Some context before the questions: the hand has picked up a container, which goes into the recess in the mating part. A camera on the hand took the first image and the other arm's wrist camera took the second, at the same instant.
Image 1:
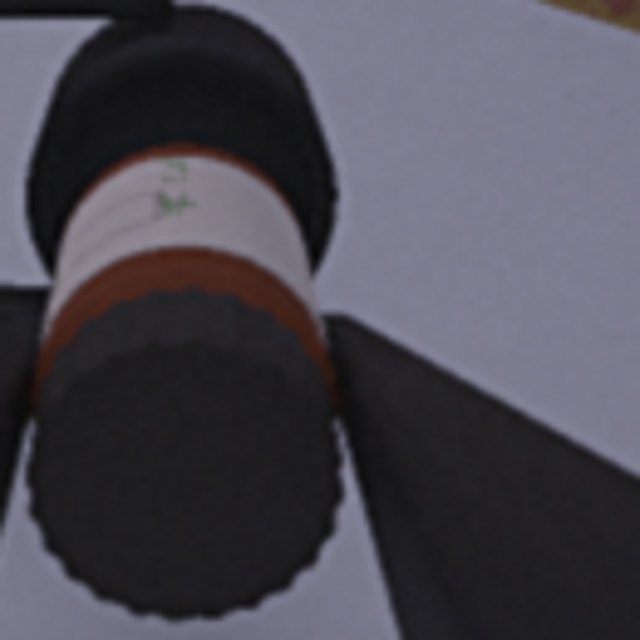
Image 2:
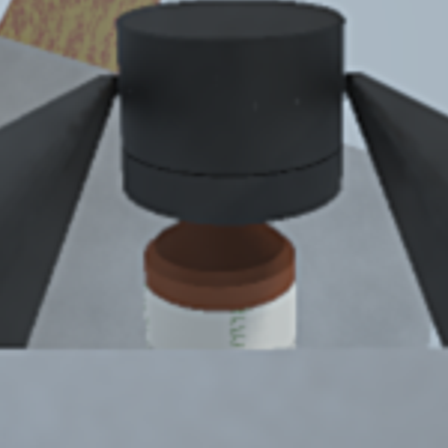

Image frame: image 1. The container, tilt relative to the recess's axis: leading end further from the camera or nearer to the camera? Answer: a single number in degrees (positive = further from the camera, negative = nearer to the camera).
0
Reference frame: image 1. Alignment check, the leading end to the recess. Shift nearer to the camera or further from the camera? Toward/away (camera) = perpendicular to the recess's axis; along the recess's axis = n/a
Nearer
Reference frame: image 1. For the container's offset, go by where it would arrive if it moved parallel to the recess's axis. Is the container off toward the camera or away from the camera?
away from the camera
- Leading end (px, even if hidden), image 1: (182, 254)
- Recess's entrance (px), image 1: (181, 202)
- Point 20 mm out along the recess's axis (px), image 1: (181, 255)
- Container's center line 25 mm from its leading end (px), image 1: (183, 335)
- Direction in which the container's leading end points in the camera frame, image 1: [0.02, -0.35, 0.94]
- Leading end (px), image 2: (219, 241)
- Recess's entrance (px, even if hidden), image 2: (231, 180)
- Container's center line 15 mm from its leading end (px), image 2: (220, 310)
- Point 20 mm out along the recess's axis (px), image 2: (233, 275)
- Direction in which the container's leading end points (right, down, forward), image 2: [-0.02, -0.97, -0.23]
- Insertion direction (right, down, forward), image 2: [-0.02, -0.97, -0.23]
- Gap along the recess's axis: 13 mm
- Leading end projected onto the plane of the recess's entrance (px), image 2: (218, 179)
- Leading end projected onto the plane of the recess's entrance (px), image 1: (182, 221)
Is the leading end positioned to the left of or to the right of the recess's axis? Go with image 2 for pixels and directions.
Left
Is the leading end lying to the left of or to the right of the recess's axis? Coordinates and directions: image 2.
Left
